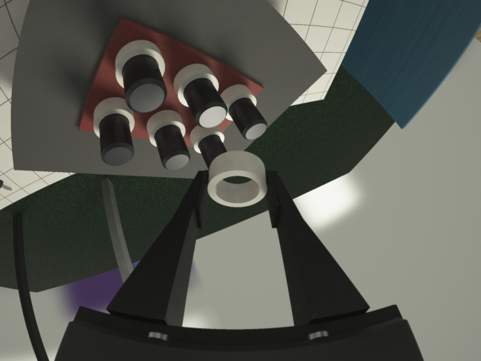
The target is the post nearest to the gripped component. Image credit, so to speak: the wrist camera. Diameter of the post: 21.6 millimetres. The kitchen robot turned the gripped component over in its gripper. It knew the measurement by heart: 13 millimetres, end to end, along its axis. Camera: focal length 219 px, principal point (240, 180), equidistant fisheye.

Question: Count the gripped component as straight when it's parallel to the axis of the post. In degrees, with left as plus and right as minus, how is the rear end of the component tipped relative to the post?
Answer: +20°

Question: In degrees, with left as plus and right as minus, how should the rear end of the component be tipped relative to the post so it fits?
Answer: -20°

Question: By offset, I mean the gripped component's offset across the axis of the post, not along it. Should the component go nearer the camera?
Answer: Yes

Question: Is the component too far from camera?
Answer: Yes

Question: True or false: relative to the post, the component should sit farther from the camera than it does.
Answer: False

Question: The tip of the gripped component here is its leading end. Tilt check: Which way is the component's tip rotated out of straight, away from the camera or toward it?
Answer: The tip is rotated 21° away from the camera.

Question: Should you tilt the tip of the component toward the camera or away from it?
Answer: toward

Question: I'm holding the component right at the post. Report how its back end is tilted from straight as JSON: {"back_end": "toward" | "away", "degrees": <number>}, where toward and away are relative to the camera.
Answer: {"back_end": "toward", "degrees": 21}

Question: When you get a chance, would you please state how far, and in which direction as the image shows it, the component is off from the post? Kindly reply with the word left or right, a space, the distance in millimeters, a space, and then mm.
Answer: left 2.0 mm

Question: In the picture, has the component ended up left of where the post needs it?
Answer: Yes
